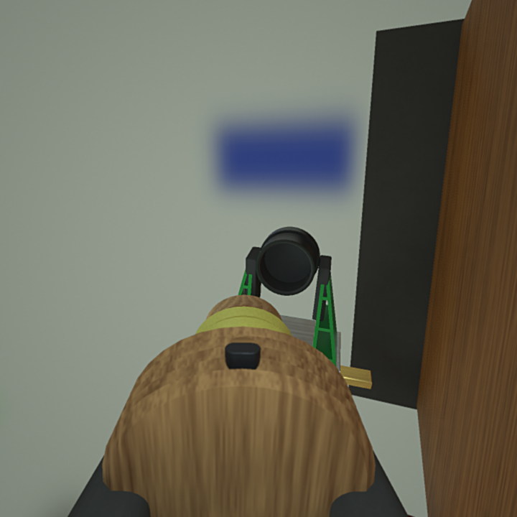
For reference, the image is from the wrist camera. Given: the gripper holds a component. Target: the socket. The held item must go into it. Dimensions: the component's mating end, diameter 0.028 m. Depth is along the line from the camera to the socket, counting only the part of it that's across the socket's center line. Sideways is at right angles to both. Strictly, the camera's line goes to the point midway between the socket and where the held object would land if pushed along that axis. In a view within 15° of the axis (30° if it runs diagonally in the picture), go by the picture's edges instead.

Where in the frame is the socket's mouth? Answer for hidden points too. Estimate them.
[284, 268]

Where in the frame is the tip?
[243, 328]

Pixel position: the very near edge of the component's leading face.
[257, 297]

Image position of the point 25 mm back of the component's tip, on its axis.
[242, 374]

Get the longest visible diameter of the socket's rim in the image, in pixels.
52

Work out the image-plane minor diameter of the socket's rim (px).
48

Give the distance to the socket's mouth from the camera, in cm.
19.0 cm

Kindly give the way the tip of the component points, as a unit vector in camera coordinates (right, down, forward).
[-0.02, -0.33, 0.94]

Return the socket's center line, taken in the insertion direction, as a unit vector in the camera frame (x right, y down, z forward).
[0.22, -0.31, 0.92]

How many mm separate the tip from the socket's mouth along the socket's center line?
71.6 mm

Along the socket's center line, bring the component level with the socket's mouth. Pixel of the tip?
[277, 263]

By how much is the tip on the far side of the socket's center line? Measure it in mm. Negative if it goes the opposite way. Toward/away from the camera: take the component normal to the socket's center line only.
-1.0

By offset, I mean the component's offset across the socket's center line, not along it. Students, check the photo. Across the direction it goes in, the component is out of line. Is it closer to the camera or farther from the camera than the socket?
Closer

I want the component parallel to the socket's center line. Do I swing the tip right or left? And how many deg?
13 deg right

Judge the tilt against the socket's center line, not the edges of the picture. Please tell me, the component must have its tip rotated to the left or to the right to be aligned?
To the right.

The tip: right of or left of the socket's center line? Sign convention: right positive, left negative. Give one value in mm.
-5.1
